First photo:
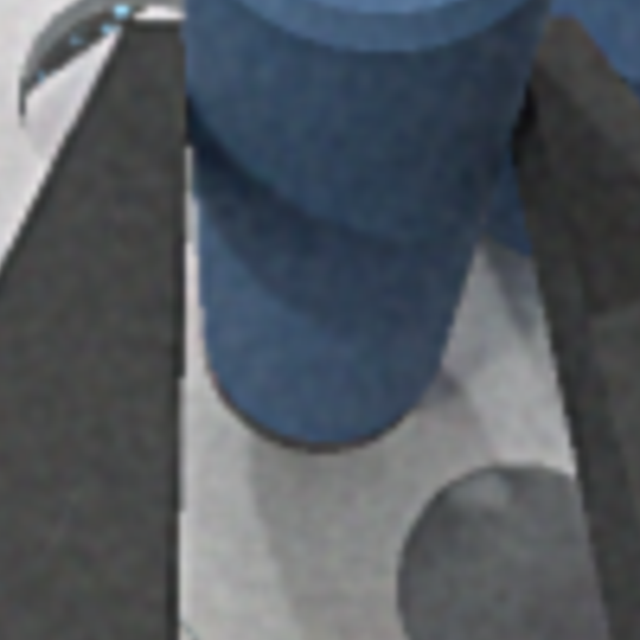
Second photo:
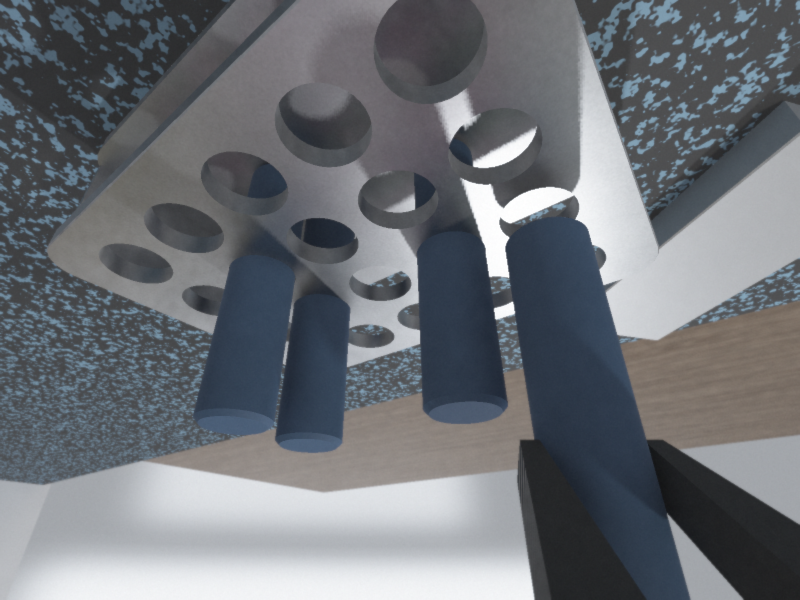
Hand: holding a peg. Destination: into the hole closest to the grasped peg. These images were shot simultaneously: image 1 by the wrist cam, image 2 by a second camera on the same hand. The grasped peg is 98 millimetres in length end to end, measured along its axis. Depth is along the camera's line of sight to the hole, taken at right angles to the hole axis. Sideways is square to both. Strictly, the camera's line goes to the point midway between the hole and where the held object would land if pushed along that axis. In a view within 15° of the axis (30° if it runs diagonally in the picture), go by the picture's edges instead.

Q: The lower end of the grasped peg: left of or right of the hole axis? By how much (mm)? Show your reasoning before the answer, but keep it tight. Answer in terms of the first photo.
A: Tip at [324, 321], hole at [320, 331]
Gap along the axis ≈ 9.1 mm
Pushed straight in, it lands at [321, 341]
Its miss has a component of 0.8 px right
Scale that way ≈ 10.77 px/mm
Offset = 0.8 / 10.77 = 0.1 mm
=> 0.1 mm right

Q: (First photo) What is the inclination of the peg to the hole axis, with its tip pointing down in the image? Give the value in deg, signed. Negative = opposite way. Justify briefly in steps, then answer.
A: Tip at [324, 321]
50 mm back along its center line: [346, 139]
If it were straight, that would be at [347, 176]
The difference has a component of 37.3 px up in the image
At about 13.81 px/mm, that's 37.3 / 13.81 = 2.7 mm
Its tail end leans asin(2.7 / 50) = 3° that way, so its tip points down in the image
=> 3

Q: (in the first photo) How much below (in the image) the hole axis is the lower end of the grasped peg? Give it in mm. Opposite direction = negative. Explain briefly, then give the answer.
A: Tip at [324, 321], hole at [320, 331]
Gap along the axis ≈ 9.1 mm
Pushed straight in, it lands at [321, 341]
Its miss has a component of 9.7 px down in the image
Scale that way ≈ 10.8 px/mm
Offset = 9.7 / 10.8 = 0.9 mm
=> 0.9
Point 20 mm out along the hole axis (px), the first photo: [327, 284]
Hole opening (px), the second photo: [538, 216]
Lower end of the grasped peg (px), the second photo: [545, 238]
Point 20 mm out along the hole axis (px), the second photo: [551, 272]
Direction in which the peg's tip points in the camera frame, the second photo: [0.00, -0.88, 0.48]
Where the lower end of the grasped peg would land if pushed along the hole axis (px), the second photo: [539, 214]

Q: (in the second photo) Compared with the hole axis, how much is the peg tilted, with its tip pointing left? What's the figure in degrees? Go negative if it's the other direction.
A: -1

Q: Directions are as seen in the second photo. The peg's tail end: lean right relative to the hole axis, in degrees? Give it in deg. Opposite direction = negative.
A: -1
